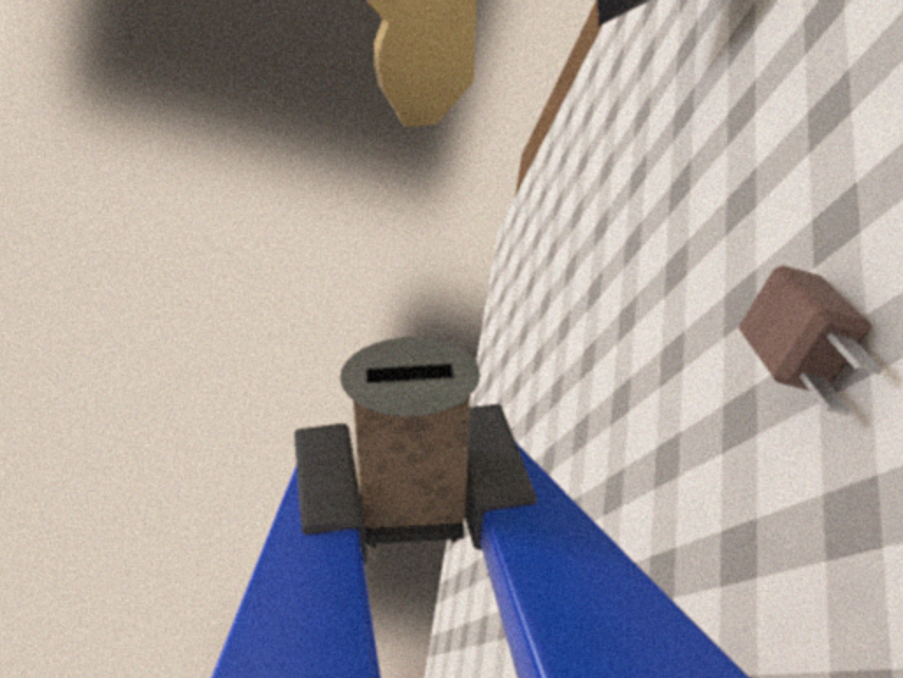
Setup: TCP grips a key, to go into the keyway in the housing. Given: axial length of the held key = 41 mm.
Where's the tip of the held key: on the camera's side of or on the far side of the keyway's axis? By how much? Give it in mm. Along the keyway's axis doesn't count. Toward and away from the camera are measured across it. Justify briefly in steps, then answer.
Tip at [418, 122], keyway at [409, 373]
Gap along the axis ≈ 25.2 mm
Pushed straight in, it lands at [420, 370]
Its miss has a component of 3.4 px away from the camera
Scale that way ≈ 5.24 px/mm
Offset = 3.4 / 5.24 = 0.6 mm
Answer: 0.6 mm to the far side

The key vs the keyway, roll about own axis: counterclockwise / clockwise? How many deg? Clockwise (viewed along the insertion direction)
8° counterclockwise
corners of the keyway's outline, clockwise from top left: [366, 368], [451, 363], [454, 378], [366, 383]
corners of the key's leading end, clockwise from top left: [400, 119], [429, 116], [436, 124], [406, 127]
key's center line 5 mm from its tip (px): [417, 57]
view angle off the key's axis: 75°
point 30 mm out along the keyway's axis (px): [403, 62]
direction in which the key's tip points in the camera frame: [0.05, 0.79, 0.61]
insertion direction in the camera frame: [0.05, 0.79, 0.61]
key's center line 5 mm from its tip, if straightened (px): [417, 57]
